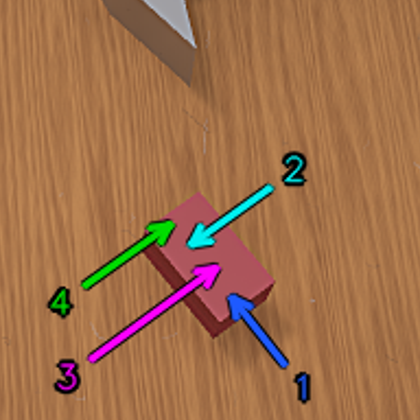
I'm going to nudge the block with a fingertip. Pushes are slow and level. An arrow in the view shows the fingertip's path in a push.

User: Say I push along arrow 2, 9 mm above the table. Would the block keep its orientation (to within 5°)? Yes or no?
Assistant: No

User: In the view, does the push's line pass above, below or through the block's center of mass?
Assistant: Above it

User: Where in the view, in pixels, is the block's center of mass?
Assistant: (206, 265)

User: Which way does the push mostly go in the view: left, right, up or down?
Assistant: left

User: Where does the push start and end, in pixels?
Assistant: From (269, 188) to (191, 244)
